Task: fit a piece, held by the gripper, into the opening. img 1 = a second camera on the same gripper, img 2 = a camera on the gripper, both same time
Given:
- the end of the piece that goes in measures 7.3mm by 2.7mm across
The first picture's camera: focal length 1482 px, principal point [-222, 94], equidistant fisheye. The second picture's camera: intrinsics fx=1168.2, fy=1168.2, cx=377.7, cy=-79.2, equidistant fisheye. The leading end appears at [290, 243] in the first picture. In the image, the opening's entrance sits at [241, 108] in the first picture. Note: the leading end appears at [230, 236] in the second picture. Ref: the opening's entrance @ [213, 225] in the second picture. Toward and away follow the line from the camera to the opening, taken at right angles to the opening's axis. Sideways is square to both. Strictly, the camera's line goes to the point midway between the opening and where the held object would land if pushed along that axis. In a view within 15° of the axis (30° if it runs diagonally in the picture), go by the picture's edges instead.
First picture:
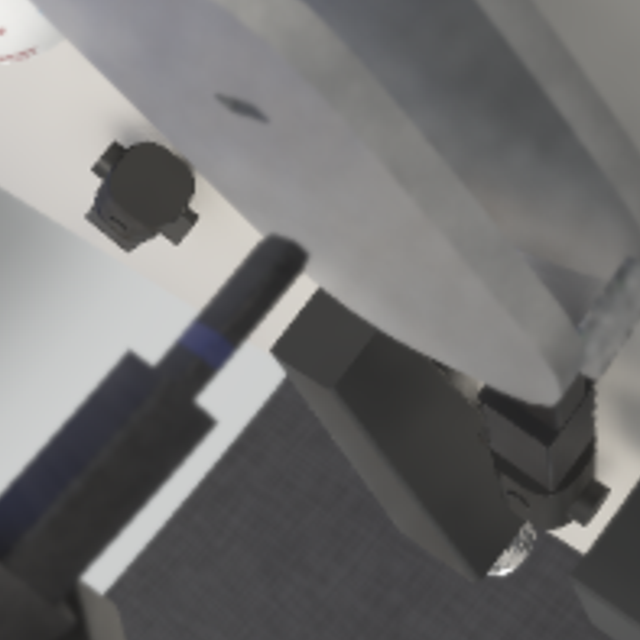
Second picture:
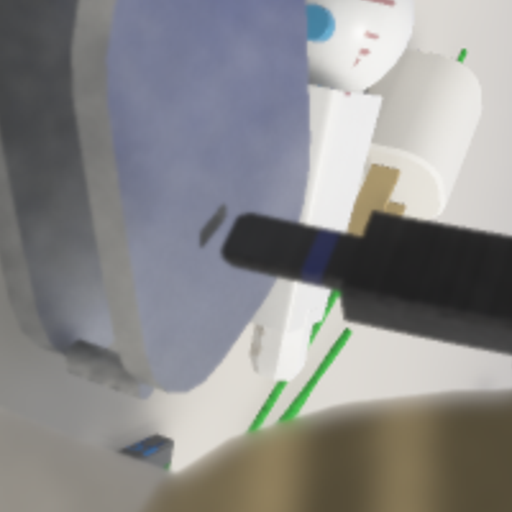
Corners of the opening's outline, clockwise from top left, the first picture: [210, 91], [254, 104], [273, 124], [229, 111]
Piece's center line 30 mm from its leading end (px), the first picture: [64, 507]
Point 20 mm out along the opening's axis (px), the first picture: [103, 278]
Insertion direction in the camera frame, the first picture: [0.65, -0.76, 0.05]
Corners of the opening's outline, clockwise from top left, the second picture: [225, 200], [226, 217], [200, 251], [198, 233]
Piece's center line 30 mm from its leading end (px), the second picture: [479, 289]
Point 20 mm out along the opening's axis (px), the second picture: [357, 262]
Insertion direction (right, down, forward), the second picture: [-0.94, -0.14, 0.32]
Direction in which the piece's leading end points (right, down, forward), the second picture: [-0.95, -0.12, 0.28]
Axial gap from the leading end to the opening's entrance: 7.7 mm
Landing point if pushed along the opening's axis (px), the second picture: [174, 221]
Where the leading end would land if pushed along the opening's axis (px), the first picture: [343, 176]

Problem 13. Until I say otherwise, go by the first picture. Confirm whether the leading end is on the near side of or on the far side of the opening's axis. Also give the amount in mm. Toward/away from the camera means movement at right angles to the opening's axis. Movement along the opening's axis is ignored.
Near side, 3.6 mm

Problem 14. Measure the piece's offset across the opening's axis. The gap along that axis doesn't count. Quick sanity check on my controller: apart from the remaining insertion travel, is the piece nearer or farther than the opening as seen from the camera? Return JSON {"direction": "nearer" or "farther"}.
{"direction": "nearer"}

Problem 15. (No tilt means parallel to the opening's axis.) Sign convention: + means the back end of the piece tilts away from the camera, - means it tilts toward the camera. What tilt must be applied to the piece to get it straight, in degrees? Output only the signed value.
-2.3

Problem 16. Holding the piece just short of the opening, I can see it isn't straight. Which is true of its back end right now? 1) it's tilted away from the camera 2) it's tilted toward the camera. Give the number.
1

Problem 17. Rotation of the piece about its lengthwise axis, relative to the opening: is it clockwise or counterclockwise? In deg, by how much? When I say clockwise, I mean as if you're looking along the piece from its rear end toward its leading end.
Counterclockwise, 12.9 deg

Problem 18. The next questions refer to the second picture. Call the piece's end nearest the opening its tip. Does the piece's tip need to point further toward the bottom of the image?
No

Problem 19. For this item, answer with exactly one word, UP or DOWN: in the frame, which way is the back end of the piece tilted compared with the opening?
UP

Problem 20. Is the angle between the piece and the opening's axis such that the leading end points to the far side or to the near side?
Near side

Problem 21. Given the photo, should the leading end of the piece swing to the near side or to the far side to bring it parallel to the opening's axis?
Far side
